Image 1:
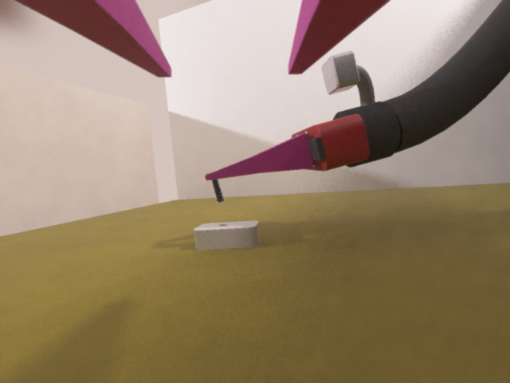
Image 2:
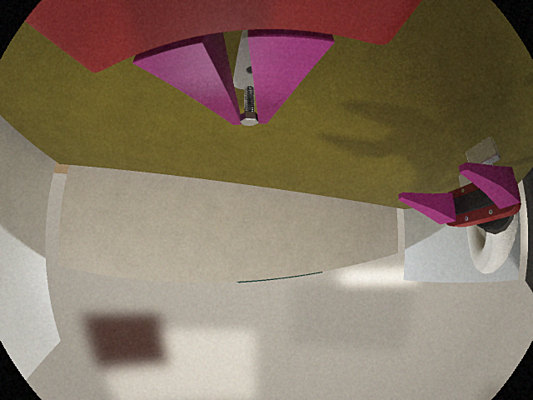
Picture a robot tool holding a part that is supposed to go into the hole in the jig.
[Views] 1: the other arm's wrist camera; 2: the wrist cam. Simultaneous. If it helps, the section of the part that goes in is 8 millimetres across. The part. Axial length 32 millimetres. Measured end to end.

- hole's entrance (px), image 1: [223, 225]
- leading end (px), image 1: [220, 201]
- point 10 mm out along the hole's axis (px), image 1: [222, 215]
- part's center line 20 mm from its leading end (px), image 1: [215, 183]
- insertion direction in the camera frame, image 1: [0.09, 0.99, 0.08]
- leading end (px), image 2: [249, 88]
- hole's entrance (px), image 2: [251, 70]
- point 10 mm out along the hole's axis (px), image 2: [250, 77]
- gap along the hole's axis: 24.1 mm
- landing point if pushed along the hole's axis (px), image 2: [251, 70]
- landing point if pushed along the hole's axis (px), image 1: [223, 225]
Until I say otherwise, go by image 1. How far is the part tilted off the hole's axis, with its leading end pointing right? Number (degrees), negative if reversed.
10.2
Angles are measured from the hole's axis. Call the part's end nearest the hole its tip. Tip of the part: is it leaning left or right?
Right.
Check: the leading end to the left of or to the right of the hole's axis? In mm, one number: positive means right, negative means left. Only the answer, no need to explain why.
0.0
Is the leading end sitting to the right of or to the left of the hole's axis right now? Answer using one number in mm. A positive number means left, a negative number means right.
0.0
